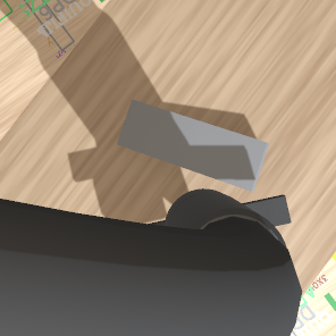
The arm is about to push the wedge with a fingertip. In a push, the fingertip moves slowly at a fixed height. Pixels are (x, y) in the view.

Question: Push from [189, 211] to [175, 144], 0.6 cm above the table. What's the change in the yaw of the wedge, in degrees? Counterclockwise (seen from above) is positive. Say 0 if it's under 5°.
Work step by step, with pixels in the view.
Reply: In the view, it goes mostly up.
The center of mass is at [207, 149].
The push's line passes left of the center of mass.
Pushing up, left of the center of mass, turns it clockwise.
Answer: -26
